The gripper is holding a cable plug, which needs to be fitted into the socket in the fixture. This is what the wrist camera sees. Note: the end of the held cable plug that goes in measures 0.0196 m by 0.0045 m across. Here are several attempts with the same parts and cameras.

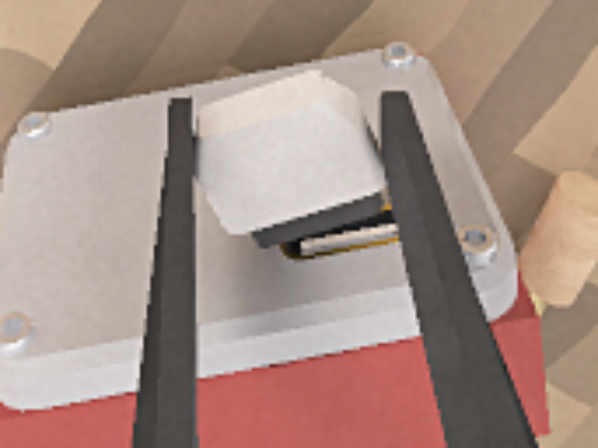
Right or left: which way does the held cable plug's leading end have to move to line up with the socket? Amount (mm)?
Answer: 4.7 mm right
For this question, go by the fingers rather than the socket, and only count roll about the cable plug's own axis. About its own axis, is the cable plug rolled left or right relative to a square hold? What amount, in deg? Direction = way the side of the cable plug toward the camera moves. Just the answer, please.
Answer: 2° right
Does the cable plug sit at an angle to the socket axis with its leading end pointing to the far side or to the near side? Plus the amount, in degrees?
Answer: 6° to the far side
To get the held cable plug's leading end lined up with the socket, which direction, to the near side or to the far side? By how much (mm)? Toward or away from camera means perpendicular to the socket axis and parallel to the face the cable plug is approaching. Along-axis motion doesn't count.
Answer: 0.5 mm to the far side
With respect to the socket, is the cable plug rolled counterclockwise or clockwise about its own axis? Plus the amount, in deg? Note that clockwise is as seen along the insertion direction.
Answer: 4° clockwise
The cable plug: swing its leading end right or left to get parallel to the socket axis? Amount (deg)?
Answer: 12° left

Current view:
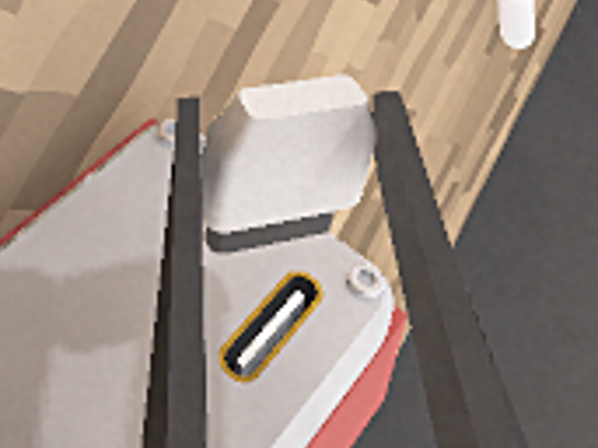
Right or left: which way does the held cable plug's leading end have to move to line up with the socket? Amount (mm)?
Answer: 3.1 mm right
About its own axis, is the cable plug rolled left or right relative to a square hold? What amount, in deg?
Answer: 22° right
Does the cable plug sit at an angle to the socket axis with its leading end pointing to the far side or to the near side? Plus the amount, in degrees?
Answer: 6° to the near side
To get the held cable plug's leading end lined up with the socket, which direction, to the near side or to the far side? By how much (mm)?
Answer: 2.1 mm to the far side
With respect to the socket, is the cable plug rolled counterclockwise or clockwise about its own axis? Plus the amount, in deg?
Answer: 28° clockwise
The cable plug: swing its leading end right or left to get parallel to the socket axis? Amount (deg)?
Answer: 3° right

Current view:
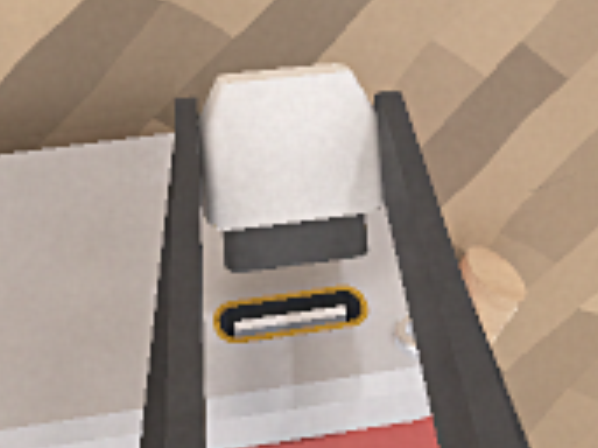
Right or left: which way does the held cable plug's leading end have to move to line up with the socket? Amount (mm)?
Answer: 0.9 mm left
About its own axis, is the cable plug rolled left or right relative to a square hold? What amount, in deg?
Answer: 11° right
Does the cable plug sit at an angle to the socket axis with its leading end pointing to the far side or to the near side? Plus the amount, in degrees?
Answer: 27° to the near side
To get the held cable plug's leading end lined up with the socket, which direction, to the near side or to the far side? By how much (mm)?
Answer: 2.0 mm to the far side
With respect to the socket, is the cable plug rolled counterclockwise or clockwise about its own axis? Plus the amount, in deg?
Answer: 3° counterclockwise
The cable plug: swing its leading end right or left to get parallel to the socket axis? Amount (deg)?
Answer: 4° left
